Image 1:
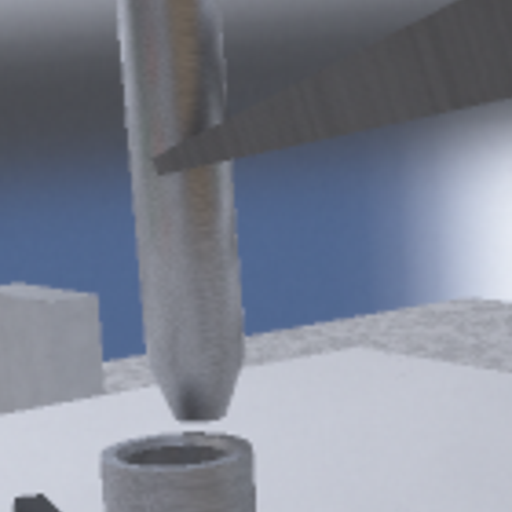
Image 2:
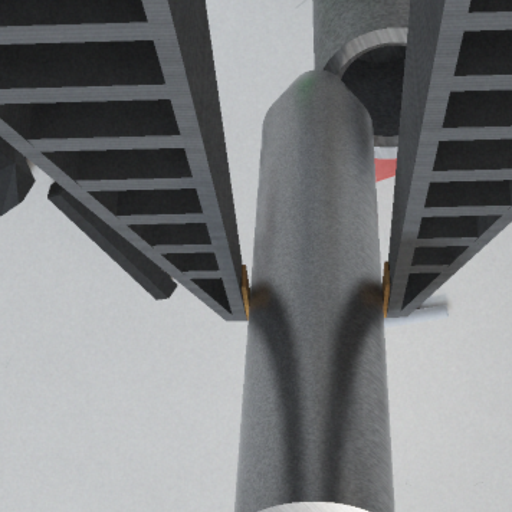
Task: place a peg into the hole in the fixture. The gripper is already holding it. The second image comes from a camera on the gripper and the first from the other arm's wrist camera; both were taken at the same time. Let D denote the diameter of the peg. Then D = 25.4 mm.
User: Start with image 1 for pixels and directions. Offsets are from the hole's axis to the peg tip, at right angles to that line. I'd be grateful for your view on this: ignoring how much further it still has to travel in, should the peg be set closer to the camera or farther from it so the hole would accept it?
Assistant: closer
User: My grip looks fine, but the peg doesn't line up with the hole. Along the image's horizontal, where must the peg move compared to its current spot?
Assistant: To the left of it.
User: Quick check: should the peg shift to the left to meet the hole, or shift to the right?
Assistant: It should shift to the left.
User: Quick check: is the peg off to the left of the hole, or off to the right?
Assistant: It's off to the right.
